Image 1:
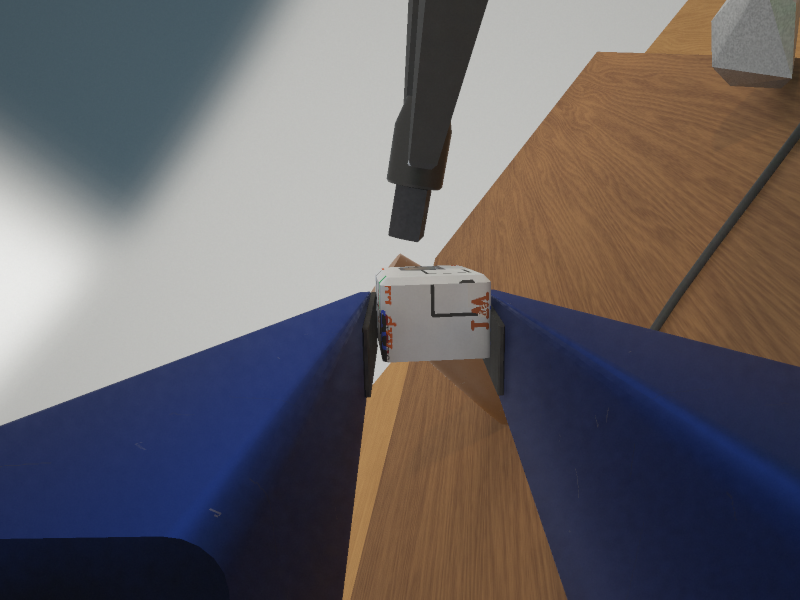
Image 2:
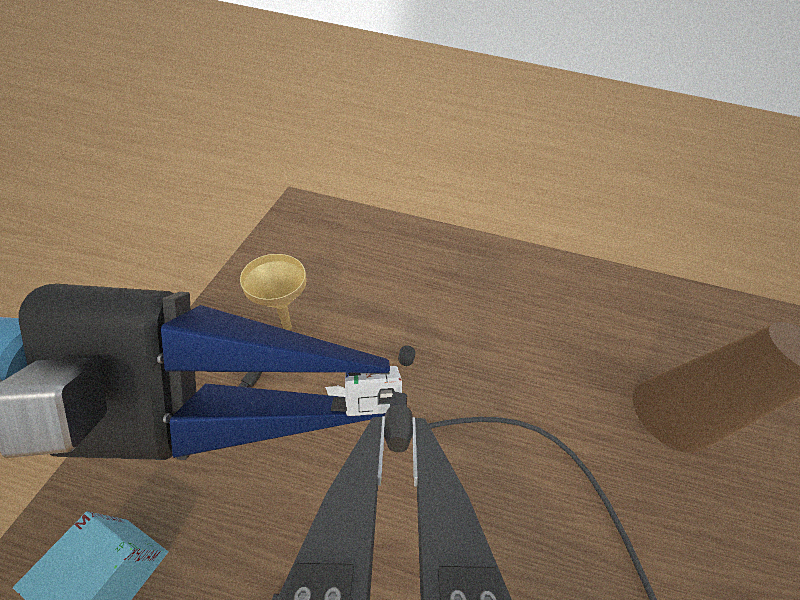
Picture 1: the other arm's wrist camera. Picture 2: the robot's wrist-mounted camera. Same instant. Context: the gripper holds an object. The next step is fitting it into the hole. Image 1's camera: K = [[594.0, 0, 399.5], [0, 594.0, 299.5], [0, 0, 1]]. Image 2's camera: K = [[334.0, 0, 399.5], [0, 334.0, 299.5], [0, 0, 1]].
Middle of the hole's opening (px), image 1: (420, 268)
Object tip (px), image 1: (405, 237)
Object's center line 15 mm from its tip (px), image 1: (416, 172)
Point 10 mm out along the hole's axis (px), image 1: (419, 223)
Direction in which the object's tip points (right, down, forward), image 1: [-0.16, 0.95, 0.27]
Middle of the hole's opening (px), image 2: (386, 396)
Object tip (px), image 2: (399, 397)
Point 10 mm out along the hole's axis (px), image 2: (388, 406)
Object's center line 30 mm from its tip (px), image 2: (398, 443)
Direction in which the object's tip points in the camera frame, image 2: [0.01, -0.41, 0.91]
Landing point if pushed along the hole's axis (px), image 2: (397, 391)
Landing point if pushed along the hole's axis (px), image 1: (406, 267)
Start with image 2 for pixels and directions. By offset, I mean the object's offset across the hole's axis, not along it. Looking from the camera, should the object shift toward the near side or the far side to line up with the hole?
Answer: Far side
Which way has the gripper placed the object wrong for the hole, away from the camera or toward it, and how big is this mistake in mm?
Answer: Toward the camera, 1 mm.
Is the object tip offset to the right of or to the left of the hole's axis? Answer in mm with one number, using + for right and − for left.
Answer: 6
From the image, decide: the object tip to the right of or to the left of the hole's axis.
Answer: Right
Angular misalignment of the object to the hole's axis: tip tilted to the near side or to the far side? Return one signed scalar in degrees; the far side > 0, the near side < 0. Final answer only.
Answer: -8
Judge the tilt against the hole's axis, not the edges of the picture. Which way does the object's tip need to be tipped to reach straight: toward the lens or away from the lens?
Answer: Away from the lens, by 8°.
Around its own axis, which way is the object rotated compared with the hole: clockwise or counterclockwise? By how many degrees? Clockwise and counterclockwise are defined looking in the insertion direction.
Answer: Clockwise, 14 deg
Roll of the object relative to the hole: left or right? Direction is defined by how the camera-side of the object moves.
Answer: Right
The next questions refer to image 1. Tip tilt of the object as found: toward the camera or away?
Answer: As found, the tip is tilted 8° away from the camera.
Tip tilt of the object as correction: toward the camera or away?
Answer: As correction, the tip should be tilted 8° toward the camera.
